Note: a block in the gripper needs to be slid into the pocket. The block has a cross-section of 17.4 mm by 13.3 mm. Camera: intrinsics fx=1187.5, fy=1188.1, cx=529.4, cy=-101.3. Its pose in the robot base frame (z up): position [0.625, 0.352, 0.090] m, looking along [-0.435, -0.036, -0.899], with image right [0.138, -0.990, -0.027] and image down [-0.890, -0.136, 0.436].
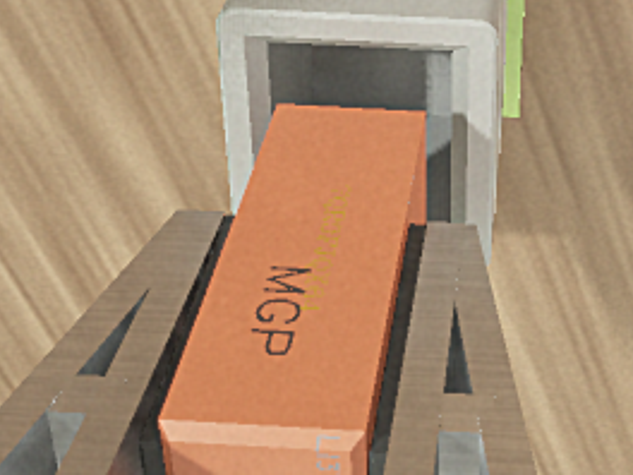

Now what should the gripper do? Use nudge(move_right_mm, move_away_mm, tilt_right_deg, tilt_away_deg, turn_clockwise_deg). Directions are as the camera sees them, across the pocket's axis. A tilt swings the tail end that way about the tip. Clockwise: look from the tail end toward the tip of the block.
nudge(-0.3, -1.0, 0, -1, 0)
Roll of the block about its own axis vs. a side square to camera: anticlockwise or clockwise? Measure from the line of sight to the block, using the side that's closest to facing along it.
anticlockwise
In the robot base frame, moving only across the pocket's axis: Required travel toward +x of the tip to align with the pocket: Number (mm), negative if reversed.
+1
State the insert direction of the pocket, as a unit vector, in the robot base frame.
[0.00, 0.00, -1.00]
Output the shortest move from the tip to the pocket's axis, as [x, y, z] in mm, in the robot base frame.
[1.0, 0.2, 0.0]
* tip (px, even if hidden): (355, 178)
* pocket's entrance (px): (359, 150)
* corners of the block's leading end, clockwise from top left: (289, 106), (417, 113), (417, 246), (297, 239)
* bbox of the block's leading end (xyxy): [289, 106, 417, 246]
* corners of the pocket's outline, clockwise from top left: (262, 51), (451, 60), (448, 241), (275, 233)
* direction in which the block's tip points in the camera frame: [0.03, -0.44, 0.90]
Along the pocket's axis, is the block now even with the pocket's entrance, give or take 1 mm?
no
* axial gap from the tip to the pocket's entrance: 3 mm
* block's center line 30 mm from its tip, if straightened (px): (287, 454)
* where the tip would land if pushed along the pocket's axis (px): (360, 159)
